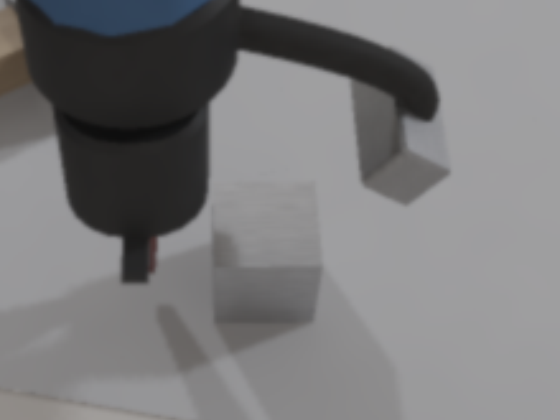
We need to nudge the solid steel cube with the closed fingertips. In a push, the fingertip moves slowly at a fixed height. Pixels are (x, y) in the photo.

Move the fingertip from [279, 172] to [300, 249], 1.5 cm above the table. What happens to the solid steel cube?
It slides, and turns clockwise by about 30° (seen from above).
